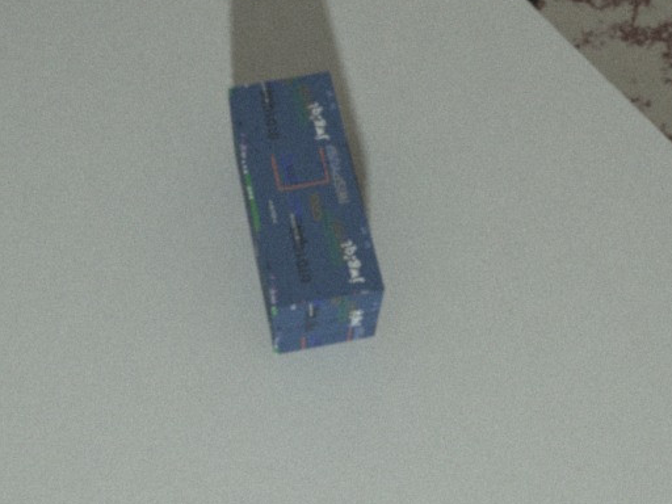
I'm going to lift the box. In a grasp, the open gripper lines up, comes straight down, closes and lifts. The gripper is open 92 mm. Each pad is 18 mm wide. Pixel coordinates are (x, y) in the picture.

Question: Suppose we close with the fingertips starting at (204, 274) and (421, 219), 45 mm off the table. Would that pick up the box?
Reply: Yes
